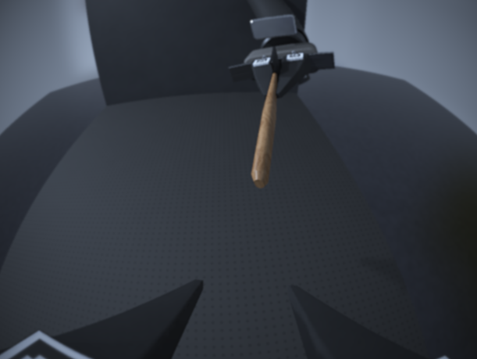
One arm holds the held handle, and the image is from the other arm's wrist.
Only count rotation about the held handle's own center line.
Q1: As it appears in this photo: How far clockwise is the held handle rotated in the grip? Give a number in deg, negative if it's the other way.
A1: 0
